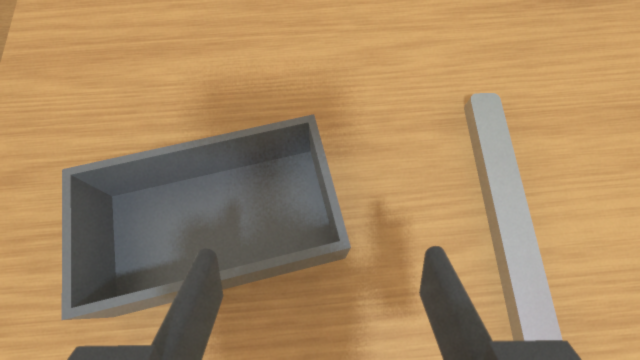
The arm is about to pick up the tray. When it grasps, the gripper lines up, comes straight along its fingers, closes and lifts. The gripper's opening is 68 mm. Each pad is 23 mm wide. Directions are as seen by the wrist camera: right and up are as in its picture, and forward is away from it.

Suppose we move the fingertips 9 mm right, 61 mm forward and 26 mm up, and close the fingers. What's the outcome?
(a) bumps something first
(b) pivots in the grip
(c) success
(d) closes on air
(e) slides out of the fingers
c
